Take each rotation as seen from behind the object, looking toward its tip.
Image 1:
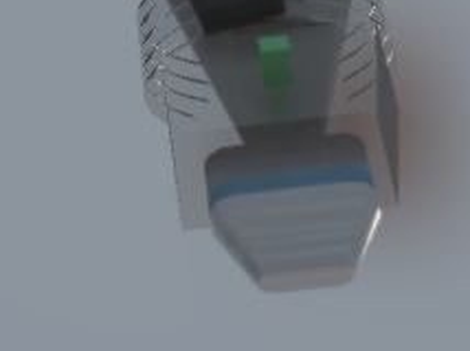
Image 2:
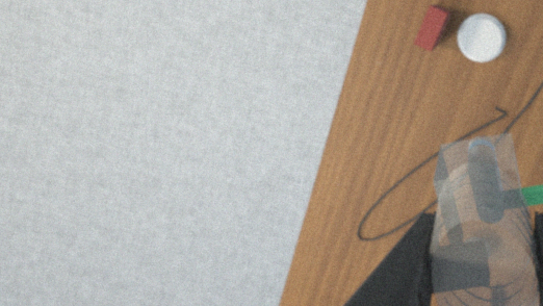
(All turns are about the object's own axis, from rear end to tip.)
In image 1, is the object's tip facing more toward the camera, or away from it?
toward
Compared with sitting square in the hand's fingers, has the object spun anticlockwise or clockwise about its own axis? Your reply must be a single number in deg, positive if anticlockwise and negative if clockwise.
11
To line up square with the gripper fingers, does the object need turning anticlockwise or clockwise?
clockwise
